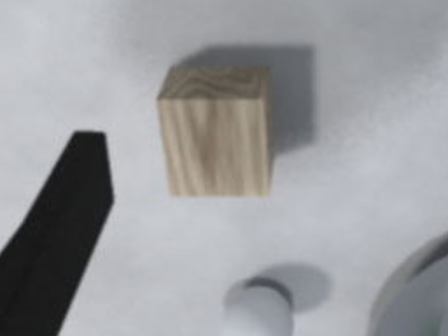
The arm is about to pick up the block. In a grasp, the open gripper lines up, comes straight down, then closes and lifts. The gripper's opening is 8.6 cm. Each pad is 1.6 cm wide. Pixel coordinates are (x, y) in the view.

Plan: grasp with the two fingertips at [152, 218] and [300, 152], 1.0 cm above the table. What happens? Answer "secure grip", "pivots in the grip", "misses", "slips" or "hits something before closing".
slips
